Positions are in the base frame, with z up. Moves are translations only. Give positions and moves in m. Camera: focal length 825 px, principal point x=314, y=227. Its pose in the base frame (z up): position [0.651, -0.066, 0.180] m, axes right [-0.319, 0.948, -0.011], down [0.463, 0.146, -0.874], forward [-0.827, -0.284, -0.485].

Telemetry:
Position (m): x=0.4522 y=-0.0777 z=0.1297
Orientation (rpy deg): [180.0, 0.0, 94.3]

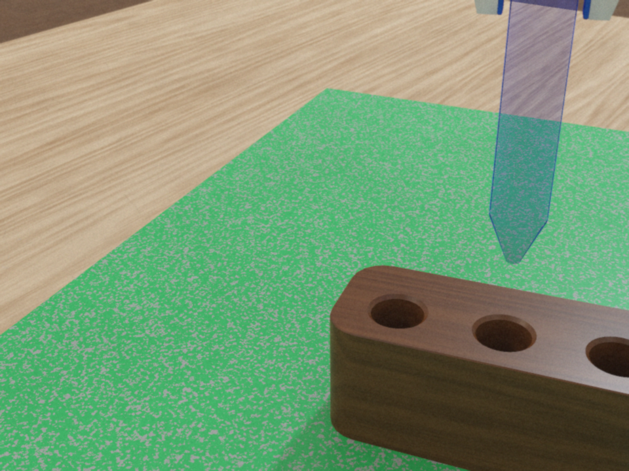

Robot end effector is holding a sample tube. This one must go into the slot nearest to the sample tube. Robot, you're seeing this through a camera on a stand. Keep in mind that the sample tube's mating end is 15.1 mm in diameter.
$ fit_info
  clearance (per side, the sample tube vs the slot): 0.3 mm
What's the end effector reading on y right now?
-0.0777 m

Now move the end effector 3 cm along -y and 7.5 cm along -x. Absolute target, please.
x=0.3772 y=-0.1077 z=0.1297
